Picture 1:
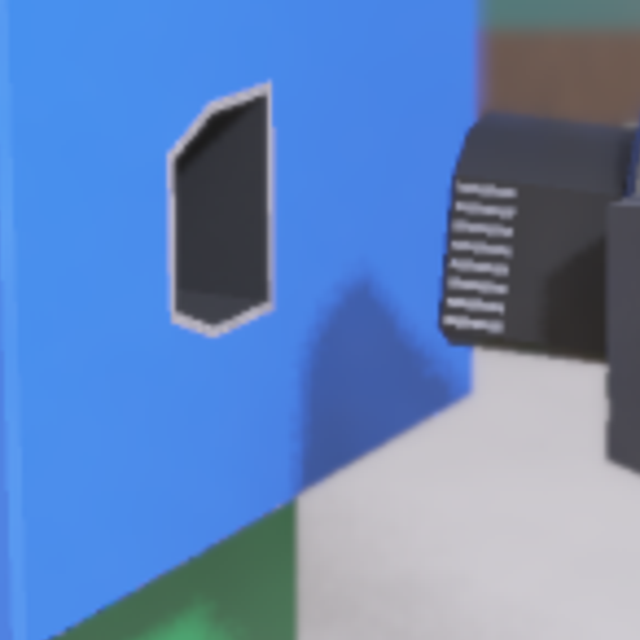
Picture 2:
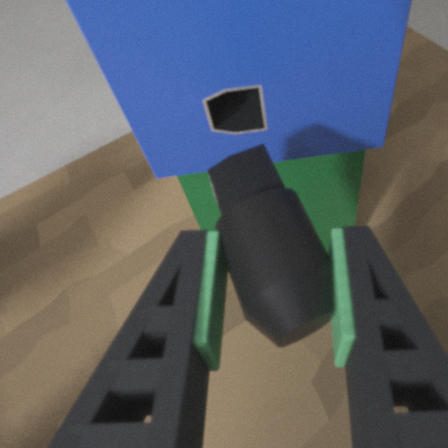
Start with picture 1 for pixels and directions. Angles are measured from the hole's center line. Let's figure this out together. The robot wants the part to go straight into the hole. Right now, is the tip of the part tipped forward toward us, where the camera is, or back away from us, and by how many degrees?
Forward toward us, 17 degrees.
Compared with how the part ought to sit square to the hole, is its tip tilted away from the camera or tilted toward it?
Toward it
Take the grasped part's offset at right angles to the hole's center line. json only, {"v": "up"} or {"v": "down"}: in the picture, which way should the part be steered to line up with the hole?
{"v": "down"}
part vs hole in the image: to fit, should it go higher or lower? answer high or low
low
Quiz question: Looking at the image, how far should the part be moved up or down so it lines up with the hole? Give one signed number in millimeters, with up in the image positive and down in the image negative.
-0.8 mm
